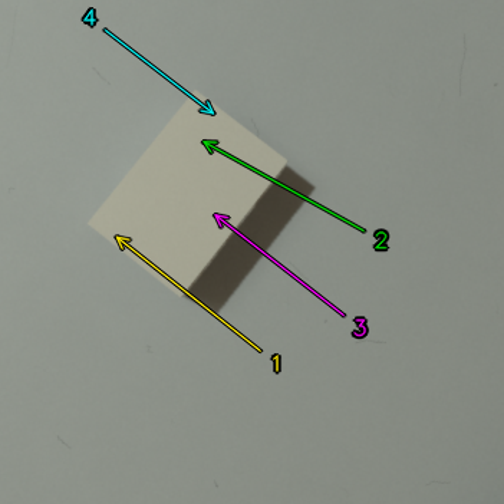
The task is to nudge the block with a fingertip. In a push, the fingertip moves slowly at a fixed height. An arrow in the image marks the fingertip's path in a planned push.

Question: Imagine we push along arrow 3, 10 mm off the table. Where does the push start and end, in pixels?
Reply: From (343, 315) to (215, 215)

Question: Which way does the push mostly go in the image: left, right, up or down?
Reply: left

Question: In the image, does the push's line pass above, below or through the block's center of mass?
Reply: Through it

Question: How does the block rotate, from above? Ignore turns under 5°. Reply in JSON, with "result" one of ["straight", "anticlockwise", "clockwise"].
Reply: {"result": "straight"}
